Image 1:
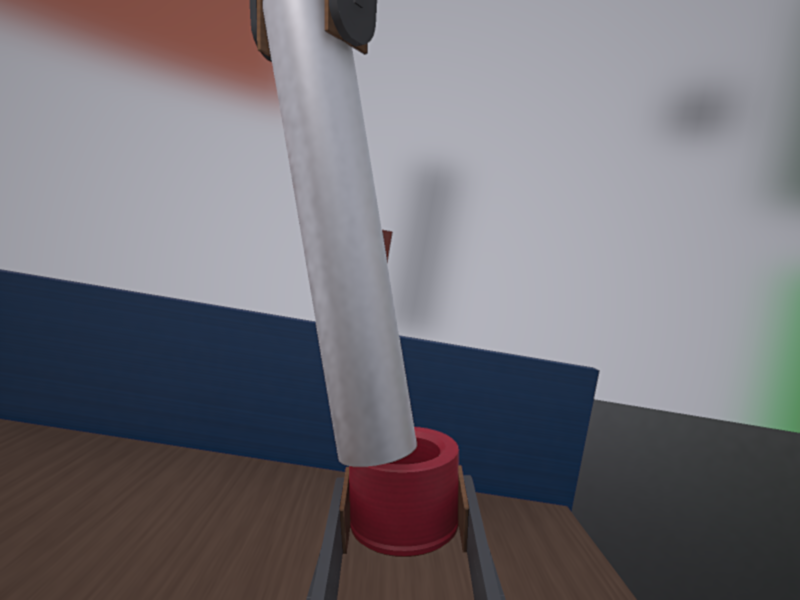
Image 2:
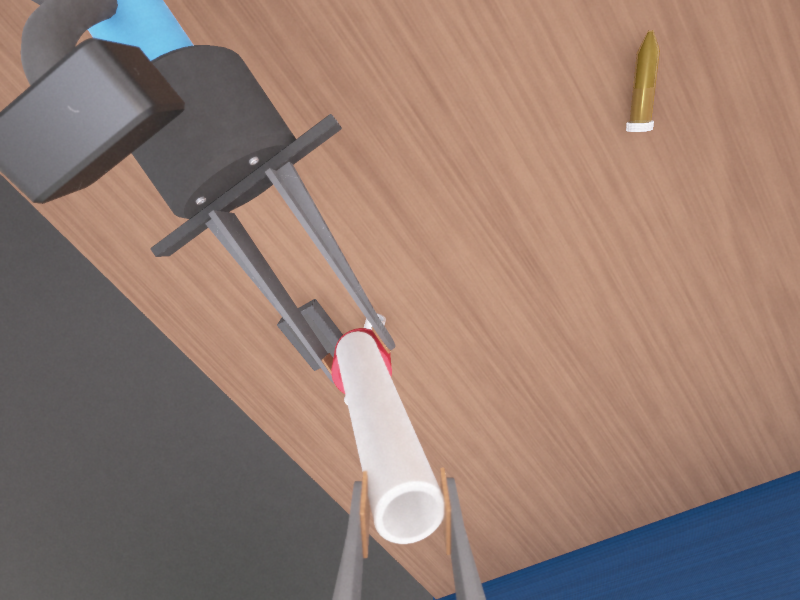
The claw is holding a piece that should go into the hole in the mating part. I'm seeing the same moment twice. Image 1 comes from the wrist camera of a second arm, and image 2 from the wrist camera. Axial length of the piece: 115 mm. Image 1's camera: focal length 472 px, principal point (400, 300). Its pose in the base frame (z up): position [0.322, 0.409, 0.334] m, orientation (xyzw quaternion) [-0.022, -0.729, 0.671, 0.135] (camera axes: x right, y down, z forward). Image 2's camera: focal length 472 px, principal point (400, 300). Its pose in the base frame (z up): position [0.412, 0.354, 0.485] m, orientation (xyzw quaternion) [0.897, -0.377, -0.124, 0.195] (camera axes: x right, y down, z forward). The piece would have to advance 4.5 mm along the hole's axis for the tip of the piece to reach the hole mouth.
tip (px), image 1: (377, 450)
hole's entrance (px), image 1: (403, 446)
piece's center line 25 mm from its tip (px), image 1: (362, 355)
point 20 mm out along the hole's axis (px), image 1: (402, 377)
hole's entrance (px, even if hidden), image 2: (361, 372)
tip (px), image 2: (356, 350)
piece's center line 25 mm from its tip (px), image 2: (363, 372)
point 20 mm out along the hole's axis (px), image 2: (361, 392)
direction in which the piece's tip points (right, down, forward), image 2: [-0.21, -0.29, 0.93]
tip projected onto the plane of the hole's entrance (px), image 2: (357, 346)
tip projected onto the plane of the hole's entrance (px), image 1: (378, 467)
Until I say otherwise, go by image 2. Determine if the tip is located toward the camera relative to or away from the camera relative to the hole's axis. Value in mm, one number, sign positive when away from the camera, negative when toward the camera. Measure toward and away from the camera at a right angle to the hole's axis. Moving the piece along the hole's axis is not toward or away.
-15
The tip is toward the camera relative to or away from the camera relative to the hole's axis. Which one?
toward
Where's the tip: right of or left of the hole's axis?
left
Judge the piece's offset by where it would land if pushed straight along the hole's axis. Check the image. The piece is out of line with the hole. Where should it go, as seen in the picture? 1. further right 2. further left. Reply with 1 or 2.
1
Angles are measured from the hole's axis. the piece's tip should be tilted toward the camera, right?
yes
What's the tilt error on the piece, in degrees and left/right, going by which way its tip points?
9° left
